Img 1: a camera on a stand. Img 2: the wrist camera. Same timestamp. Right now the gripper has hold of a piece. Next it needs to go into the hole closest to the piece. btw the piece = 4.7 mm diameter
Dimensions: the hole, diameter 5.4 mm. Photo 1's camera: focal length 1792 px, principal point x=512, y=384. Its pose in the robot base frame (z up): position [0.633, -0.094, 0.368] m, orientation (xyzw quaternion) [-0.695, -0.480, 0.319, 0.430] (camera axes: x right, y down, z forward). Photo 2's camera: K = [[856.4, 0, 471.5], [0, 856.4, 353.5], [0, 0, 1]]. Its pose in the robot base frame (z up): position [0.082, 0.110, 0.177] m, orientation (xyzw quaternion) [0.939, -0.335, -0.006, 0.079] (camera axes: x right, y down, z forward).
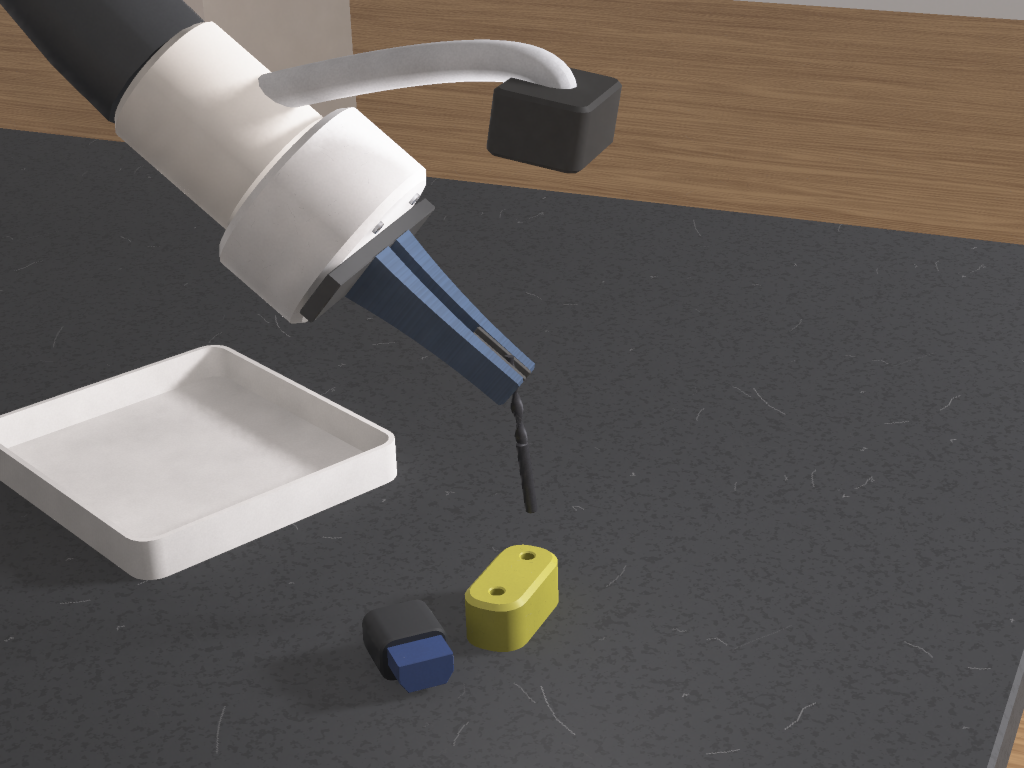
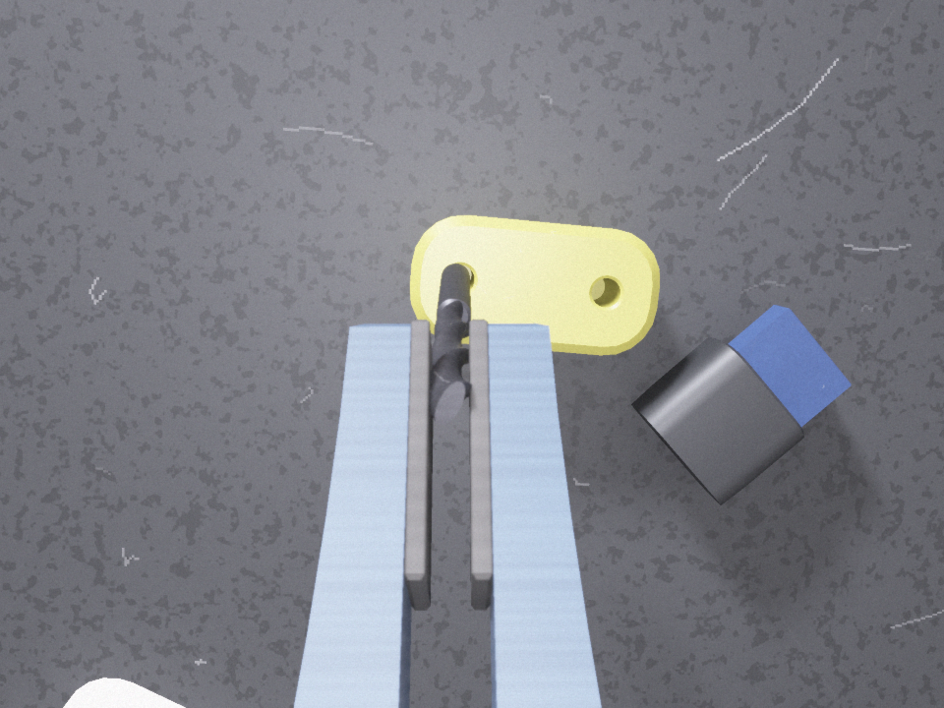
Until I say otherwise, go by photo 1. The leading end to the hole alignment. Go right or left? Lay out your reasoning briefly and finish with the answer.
Leading end at x=531, y=511, hole at x=527, y=555
Gap along the axis ≈ 18.9 mm
Pushed straight in, it lands at x=532, y=554
Its miss has a component of 5.4 px right
Scale that way ≈ 2.64 px/mm
Offset = 5.4 / 2.64 = 2.0 mm
Answer: Left

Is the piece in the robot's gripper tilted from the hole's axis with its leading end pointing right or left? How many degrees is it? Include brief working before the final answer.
Leading end at x=531, y=511
50 mm back along its center line: x=514, y=388
If it were straight, that would be at x=528, y=390
The difference has a component of 14.1 px left
At about 2.75 px/mm, that's 14.1 / 2.75 = 5.1 mm
Its tail end leans asin(5.1 / 50) = 6° that way, so its leading end points right
Answer: 6° right

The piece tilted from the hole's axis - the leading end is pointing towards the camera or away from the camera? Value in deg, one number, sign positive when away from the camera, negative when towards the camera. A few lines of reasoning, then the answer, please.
Leading end at x=531, y=511
50 mm back along its center line: x=514, y=388
If it were straight, that would be at x=528, y=390
The difference has a component of 4.1 px away from the camera
At about 1.18 px/mm, that's 4.1 / 1.18 = 3.5 mm
Its tail end leans asin(3.5 / 50) = 4° that way, so its leading end points towards the camera
Answer: -4

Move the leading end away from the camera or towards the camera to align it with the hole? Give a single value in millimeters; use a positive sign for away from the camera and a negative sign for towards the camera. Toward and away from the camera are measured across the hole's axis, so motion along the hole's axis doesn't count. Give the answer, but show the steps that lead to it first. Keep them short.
Leading end at x=531, y=511, hole at x=527, y=555
Gap along the axis ≈ 18.9 mm
Pushed straight in, it lands at x=532, y=554
Its miss has a component of 0.8 px away from the camera
Scale that way ≈ 1.35 px/mm
Offset = 0.8 / 1.35 = 0.6 mm
Answer: -0.6

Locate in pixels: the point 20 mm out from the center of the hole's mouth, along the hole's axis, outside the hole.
x=526, y=509

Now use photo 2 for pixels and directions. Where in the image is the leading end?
x=455, y=277

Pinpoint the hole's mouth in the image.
x=460, y=279

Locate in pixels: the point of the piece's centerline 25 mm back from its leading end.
x=454, y=311

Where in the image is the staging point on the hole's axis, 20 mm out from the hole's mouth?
x=463, y=288

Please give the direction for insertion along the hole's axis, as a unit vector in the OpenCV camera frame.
[-0.04, -0.15, 0.99]

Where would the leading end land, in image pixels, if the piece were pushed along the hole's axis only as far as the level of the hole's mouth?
x=453, y=270
